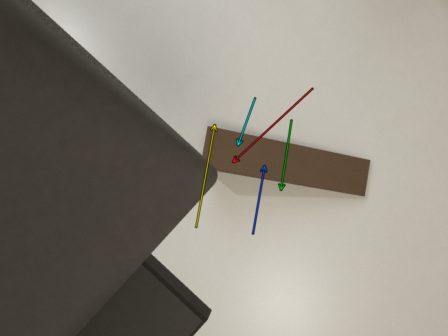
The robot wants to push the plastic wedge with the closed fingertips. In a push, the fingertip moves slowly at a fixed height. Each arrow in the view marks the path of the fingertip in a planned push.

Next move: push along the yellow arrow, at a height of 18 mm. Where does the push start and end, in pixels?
From (196, 227) to (214, 125)

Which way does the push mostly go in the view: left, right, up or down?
up

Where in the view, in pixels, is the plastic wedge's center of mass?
(266, 159)

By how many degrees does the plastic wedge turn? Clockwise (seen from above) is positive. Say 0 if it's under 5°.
28
